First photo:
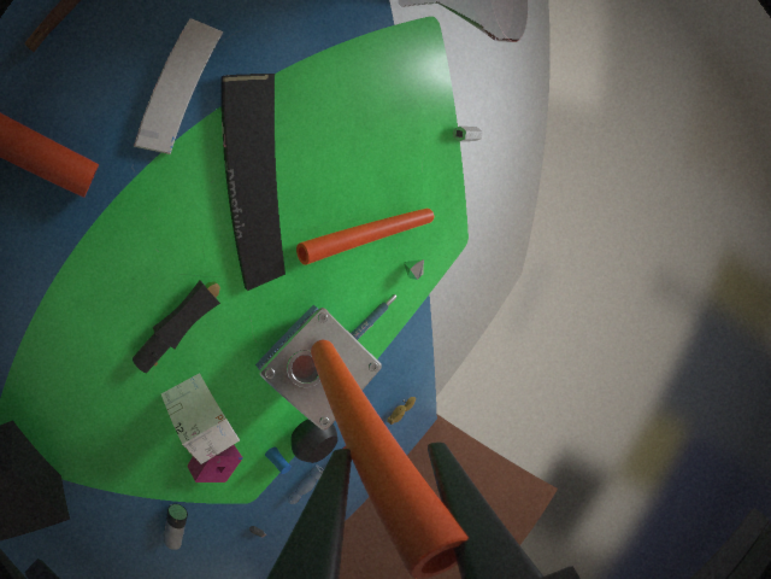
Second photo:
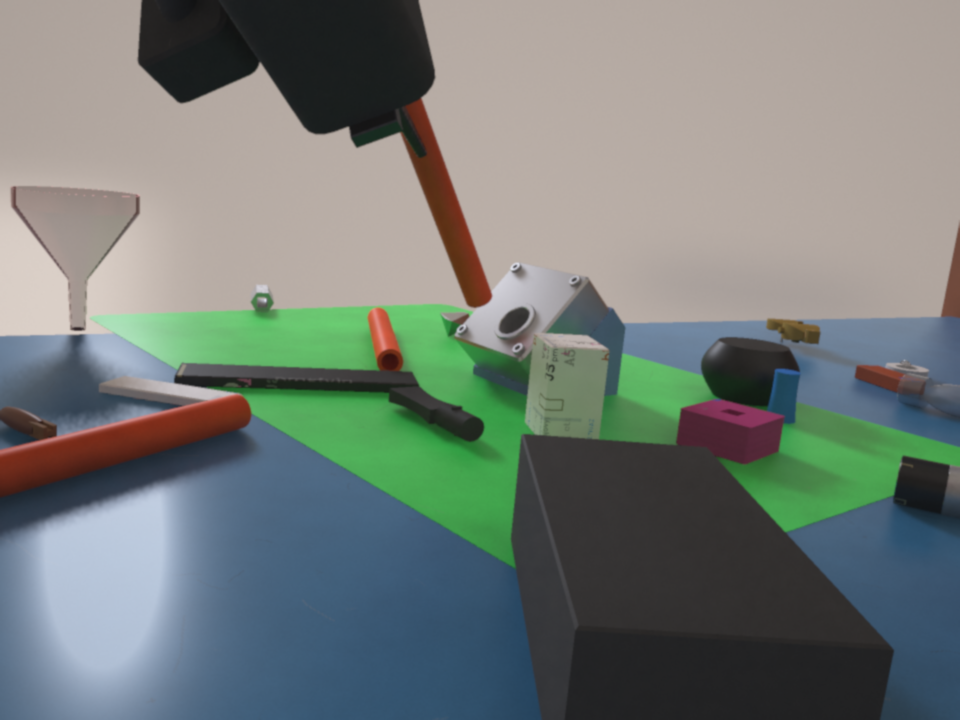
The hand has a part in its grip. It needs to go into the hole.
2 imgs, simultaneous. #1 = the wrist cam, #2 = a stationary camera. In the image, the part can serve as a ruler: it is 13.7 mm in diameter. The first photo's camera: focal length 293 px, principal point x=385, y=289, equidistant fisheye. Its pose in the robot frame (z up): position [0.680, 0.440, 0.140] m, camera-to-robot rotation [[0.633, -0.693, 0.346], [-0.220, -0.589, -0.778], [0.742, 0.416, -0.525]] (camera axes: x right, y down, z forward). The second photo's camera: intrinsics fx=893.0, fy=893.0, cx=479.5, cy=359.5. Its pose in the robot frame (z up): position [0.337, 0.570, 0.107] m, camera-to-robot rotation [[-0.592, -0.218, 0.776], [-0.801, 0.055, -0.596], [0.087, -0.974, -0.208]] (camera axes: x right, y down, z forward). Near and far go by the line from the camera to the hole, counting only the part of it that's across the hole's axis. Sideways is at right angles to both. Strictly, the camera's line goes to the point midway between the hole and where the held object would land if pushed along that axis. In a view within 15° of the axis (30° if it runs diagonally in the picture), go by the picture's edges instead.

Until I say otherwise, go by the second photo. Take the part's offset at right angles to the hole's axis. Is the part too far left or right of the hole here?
left
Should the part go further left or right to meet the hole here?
right
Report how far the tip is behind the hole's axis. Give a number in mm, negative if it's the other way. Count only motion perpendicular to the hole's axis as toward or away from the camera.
+12.4
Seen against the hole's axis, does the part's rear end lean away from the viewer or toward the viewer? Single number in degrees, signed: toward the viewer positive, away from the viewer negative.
+7
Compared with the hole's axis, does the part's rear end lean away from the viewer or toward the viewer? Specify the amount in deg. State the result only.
7 deg toward
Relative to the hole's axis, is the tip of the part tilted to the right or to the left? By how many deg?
14 deg left
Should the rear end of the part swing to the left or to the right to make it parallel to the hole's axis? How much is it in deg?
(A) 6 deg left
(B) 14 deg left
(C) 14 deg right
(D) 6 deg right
B
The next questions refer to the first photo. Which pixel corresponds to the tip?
x=322, y=351
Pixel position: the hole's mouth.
x=305, y=369
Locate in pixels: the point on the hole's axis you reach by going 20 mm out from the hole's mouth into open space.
x=309, y=373
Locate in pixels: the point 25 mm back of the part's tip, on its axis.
x=330, y=367
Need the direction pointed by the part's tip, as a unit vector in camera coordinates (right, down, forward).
[-0.35, -0.12, 0.93]
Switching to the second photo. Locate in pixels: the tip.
x=479, y=298
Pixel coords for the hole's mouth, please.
x=513, y=320
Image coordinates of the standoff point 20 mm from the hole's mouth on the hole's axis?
x=493, y=292
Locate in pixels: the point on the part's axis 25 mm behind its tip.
x=464, y=259
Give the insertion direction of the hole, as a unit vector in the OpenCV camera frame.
[0.52, 0.64, 0.56]
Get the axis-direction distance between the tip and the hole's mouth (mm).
14.6
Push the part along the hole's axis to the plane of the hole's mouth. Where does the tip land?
x=494, y=318
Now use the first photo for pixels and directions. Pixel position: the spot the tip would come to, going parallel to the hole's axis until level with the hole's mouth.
x=319, y=349
